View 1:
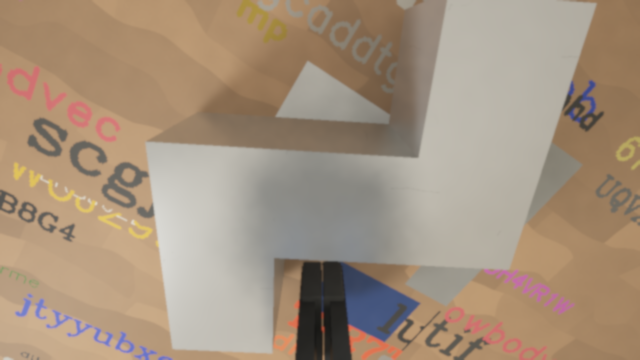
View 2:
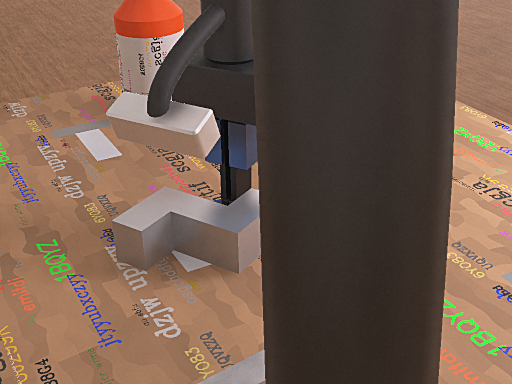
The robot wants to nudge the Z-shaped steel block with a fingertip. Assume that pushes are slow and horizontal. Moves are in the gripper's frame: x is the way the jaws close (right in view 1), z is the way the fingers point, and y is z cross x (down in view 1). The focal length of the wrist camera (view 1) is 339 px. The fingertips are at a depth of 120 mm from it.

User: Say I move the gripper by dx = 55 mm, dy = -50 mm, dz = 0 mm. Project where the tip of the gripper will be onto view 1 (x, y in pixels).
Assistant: [502, 154]

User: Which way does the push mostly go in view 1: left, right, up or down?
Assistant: right

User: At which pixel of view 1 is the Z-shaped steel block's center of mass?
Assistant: [338, 183]

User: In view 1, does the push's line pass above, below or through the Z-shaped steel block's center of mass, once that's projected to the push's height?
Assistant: Below it

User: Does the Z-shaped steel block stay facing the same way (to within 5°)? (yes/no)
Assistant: no

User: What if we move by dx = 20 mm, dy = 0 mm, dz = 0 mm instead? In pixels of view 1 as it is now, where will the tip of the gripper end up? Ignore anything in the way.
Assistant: [377, 291]

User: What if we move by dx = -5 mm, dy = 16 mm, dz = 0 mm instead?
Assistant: [309, 327]
